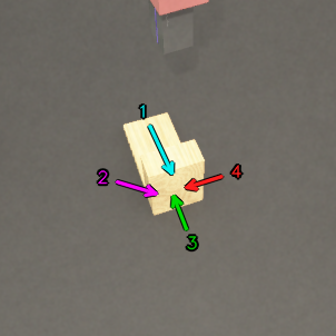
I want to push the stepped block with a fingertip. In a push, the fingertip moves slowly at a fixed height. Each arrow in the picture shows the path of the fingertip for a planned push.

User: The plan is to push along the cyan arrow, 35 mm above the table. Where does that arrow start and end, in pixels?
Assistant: From [150, 126] to [171, 172]

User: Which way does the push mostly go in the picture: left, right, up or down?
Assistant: down

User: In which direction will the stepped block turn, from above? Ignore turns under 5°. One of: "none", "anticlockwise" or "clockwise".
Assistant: none
